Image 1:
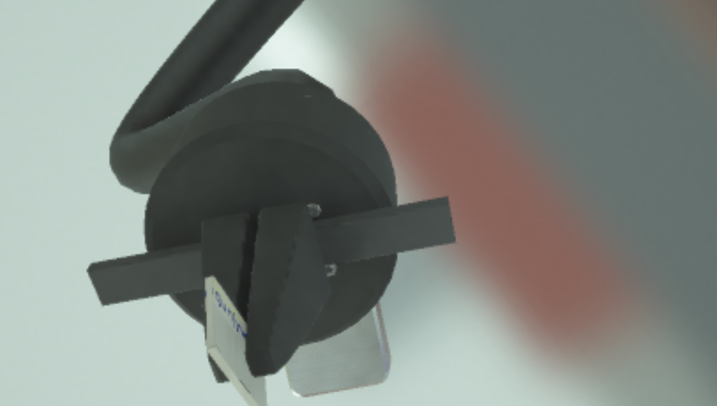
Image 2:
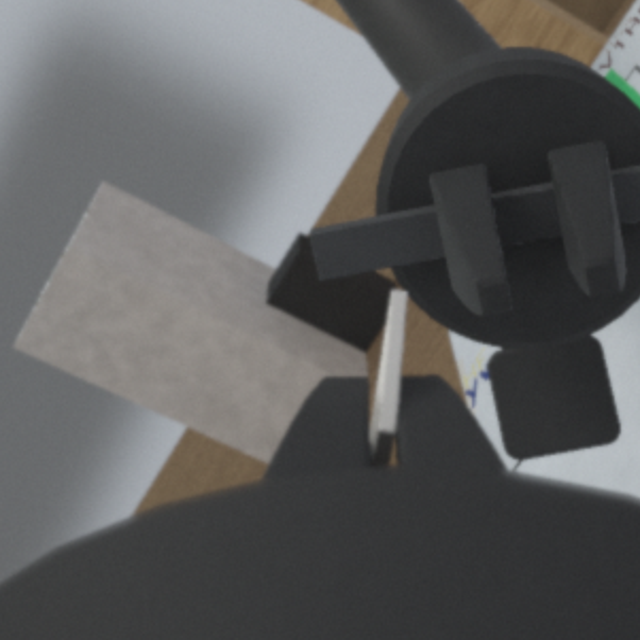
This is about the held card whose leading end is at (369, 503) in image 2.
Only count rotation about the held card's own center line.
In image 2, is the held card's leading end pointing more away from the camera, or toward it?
away
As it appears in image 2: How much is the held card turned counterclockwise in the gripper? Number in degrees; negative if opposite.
-6
